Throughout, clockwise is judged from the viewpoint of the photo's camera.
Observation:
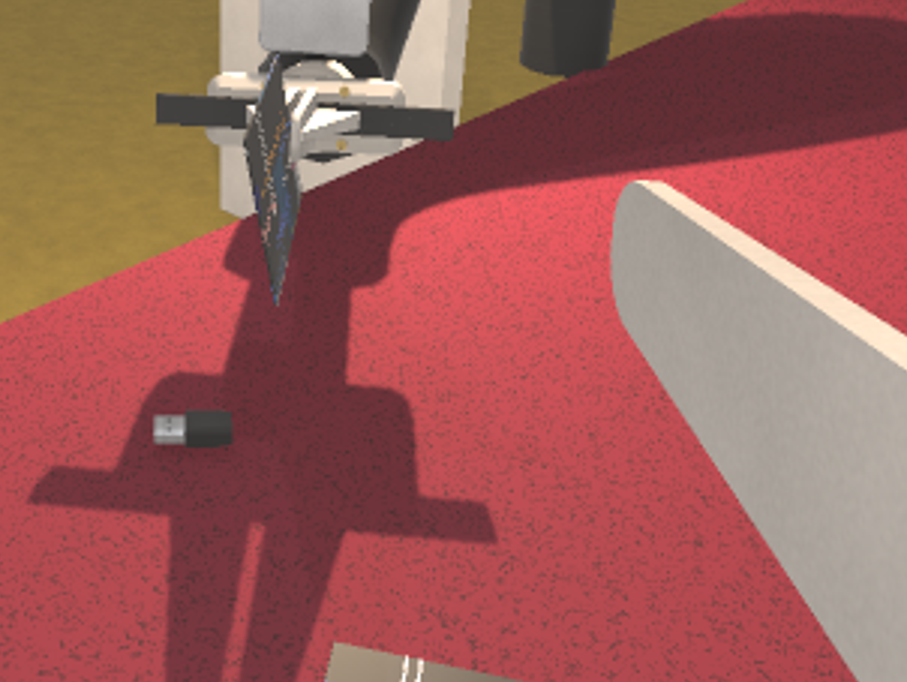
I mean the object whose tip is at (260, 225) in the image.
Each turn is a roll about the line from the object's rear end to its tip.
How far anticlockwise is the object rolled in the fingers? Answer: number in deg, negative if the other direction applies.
11
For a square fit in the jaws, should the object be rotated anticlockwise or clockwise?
clockwise
